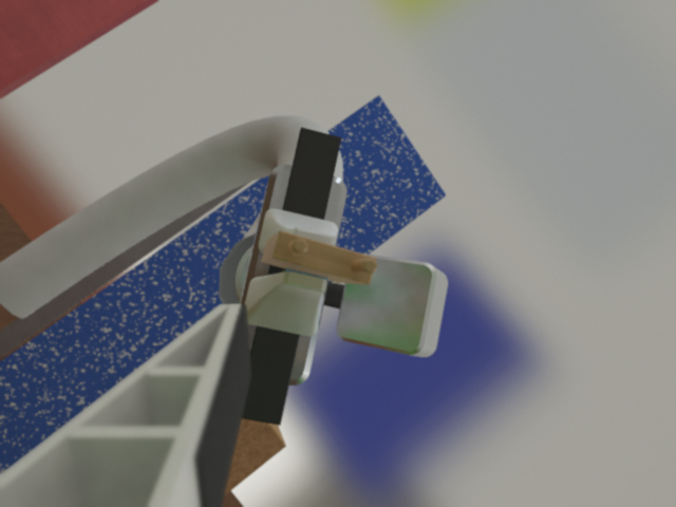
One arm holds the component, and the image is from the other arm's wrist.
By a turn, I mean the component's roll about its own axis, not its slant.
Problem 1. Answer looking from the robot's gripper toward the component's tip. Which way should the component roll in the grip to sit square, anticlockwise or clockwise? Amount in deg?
3° clockwise
